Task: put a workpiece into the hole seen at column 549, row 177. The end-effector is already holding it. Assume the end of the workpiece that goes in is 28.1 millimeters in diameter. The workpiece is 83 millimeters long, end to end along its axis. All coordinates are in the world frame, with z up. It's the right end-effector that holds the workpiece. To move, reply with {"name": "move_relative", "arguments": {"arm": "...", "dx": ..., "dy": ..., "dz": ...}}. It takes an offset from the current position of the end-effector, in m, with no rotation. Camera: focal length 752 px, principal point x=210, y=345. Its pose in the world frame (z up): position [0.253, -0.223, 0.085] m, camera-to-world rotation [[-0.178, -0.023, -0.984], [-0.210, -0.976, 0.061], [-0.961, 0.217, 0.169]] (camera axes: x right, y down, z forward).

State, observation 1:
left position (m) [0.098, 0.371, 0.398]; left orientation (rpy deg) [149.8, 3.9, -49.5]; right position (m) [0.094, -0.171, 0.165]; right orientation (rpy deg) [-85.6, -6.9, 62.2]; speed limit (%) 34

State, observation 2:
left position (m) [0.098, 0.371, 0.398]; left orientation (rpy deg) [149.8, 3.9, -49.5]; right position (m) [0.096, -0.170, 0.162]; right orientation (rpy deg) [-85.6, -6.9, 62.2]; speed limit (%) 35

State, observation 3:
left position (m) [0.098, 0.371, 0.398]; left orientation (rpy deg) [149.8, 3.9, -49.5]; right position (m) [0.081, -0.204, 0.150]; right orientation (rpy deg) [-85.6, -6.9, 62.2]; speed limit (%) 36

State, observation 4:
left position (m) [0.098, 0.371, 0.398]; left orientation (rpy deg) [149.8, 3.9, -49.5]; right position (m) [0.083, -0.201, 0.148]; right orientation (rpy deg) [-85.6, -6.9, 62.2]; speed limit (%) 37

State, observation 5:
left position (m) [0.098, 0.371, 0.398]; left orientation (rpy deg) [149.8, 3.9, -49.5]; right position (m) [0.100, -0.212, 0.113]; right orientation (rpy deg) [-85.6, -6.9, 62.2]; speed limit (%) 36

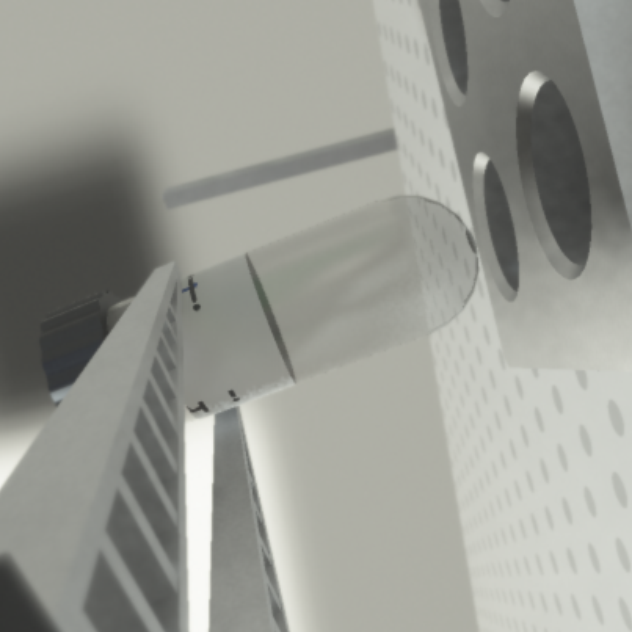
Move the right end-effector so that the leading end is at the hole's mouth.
{"name": "move_relative", "arguments": {"arm": "right", "dx": 0.018, "dy": 0.005, "dz": -0.011}}

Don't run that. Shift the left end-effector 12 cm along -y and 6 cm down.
{"name": "move_relative", "arguments": {"arm": "left", "dx": 0.000, "dy": -0.120, "dz": -0.060}}

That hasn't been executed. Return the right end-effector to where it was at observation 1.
{"name": "move_relative", "arguments": {"arm": "right", "dx": -0.006, "dy": 0.041, "dz": 0.052}}
